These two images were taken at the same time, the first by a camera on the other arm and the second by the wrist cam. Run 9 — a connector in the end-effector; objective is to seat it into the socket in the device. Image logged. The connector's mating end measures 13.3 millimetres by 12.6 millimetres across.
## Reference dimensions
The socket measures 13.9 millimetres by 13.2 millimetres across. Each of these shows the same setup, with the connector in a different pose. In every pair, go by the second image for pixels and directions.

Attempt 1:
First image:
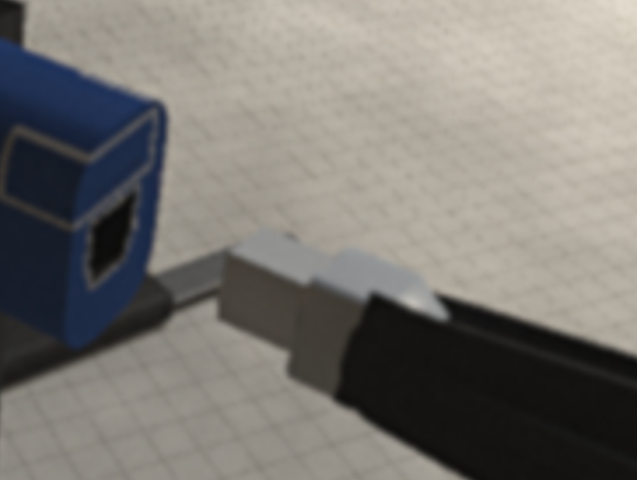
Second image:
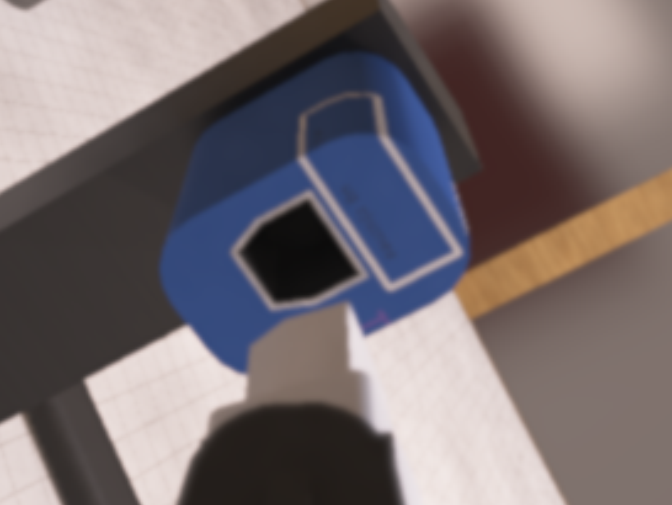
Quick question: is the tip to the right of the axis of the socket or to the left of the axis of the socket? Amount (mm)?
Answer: Right, 3.0 mm

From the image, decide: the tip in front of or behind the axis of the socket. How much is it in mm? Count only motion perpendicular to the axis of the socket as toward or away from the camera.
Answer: In front, 0.5 mm

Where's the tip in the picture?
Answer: (315, 362)

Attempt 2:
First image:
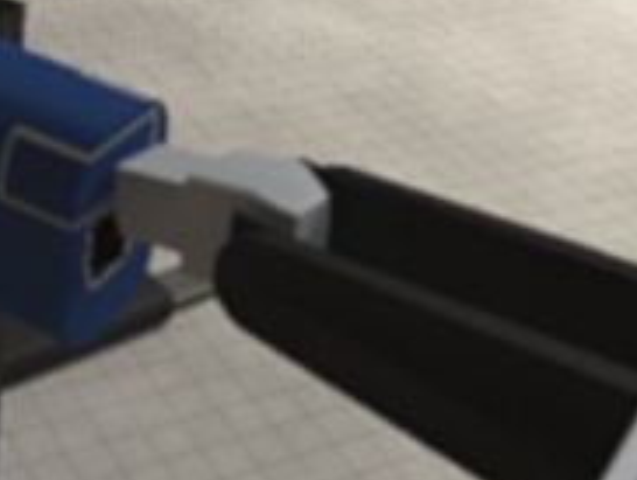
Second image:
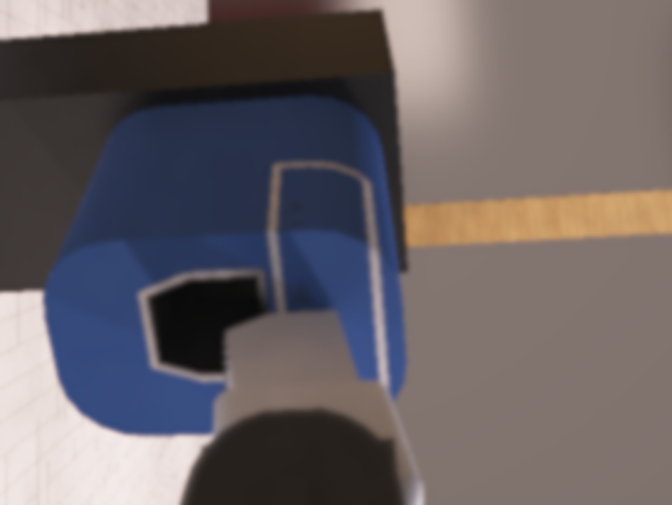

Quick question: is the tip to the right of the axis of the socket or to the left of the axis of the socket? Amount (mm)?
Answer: Right, 8.7 mm

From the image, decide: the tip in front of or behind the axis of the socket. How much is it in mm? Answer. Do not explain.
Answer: Behind, 2.2 mm

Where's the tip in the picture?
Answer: (279, 361)

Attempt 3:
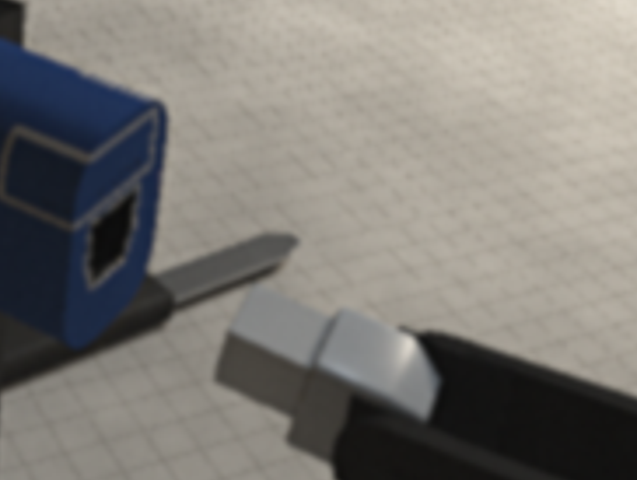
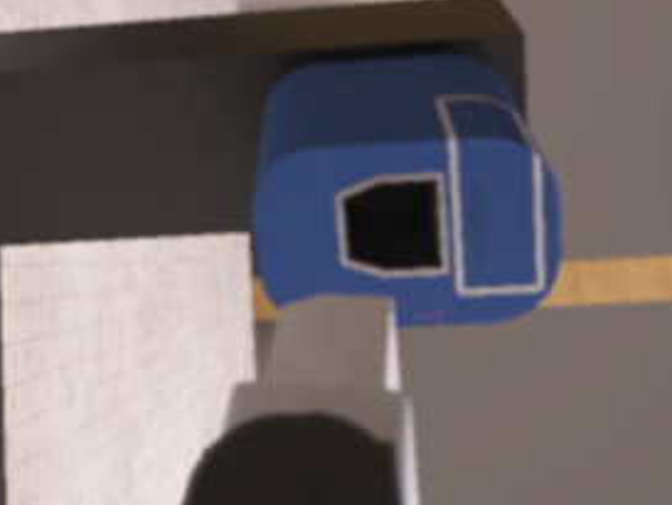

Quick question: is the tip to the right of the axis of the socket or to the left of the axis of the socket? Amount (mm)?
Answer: Left, 7.7 mm

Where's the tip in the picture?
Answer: (339, 338)

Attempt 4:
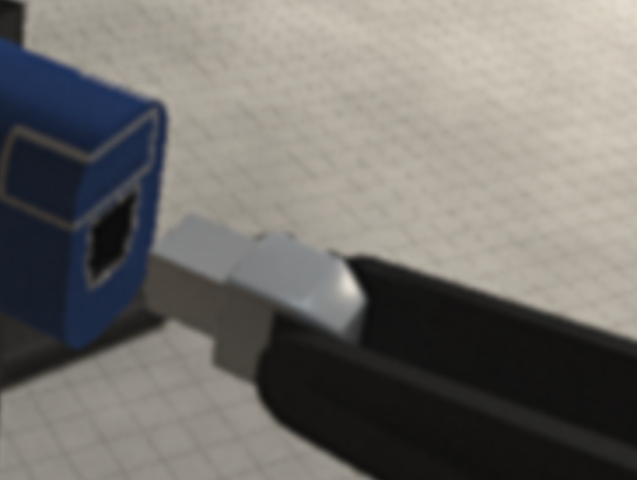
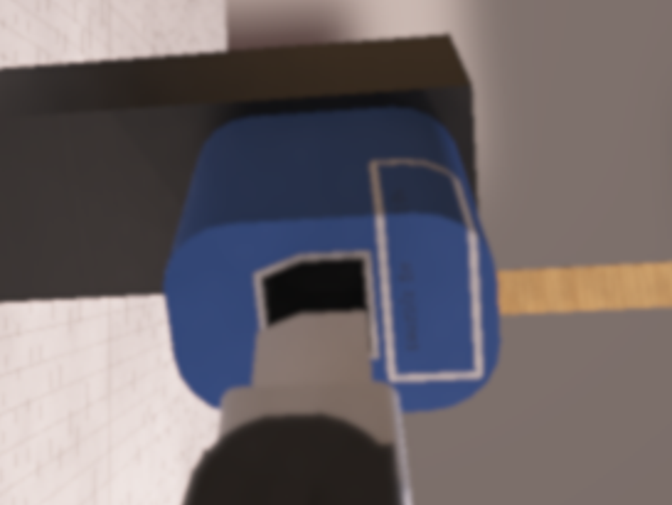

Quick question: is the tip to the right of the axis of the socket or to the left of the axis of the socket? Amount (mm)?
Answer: 0.0 mm

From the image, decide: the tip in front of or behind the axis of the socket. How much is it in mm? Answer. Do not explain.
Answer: 0.0 mm

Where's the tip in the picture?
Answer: (315, 363)

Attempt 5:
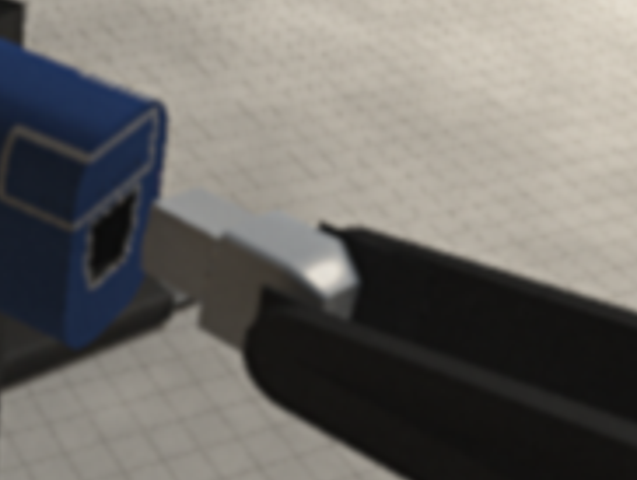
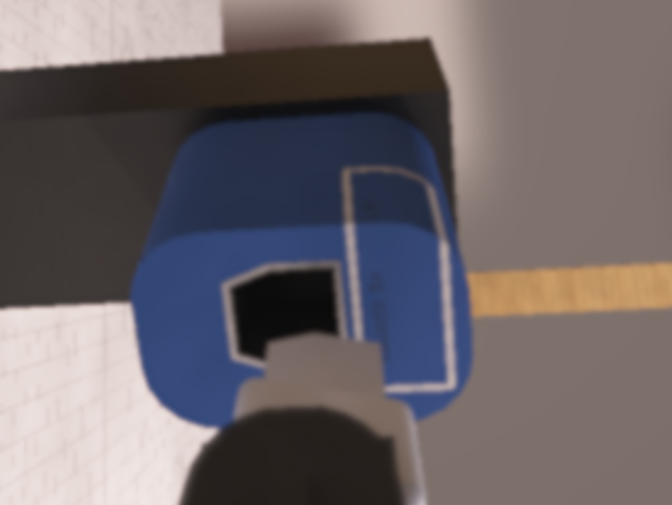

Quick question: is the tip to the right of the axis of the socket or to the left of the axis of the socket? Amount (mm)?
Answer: Right, 4.1 mm

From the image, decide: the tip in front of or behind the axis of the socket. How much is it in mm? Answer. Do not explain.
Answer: Behind, 3.1 mm

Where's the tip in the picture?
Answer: (317, 387)

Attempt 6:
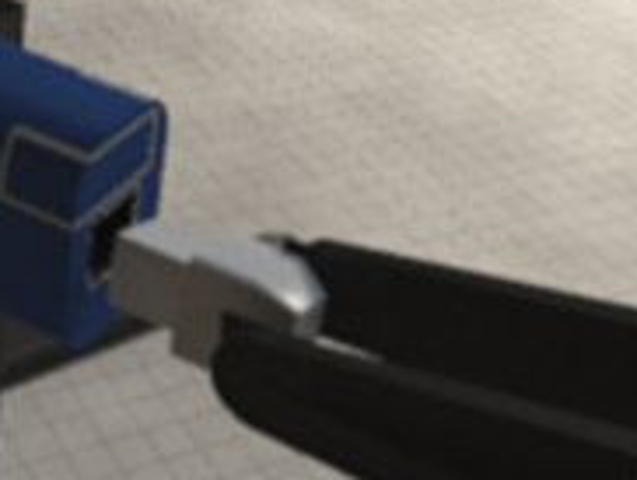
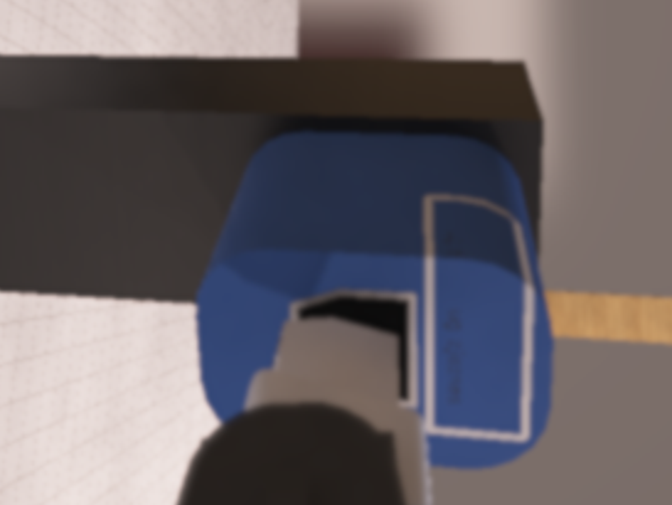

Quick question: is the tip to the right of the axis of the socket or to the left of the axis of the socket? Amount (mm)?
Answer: Left, 2.6 mm

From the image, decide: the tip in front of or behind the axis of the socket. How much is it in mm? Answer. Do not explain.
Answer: Behind, 0.5 mm

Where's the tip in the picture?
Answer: (328, 368)
